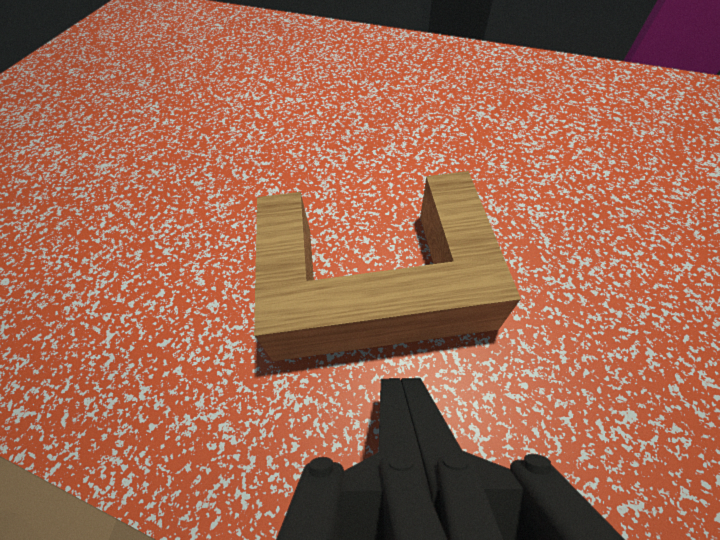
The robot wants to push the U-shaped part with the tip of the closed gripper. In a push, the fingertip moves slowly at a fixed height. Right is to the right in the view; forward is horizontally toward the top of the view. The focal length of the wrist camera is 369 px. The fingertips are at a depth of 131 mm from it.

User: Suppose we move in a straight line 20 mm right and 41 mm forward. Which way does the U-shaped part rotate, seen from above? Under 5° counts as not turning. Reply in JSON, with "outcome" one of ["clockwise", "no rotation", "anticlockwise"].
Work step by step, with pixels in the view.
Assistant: The push goes from (401, 409) to (444, 304).
In the view, it goes mostly up.
The center of mass is at (377, 275).
The push's line passes right of the center of mass.
Pushing up, right of the center of mass, turns it counterclockwise.
Answer: {"outcome": "anticlockwise"}
